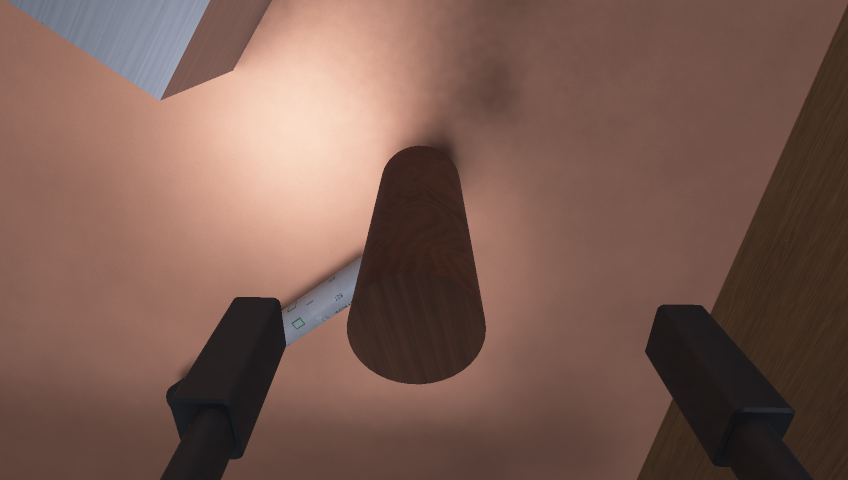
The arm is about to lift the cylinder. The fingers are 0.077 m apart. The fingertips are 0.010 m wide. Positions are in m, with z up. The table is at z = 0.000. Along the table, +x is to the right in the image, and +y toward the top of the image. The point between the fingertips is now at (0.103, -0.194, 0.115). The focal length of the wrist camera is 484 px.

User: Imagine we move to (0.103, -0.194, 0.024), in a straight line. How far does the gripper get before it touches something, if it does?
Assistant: About 0.076 m
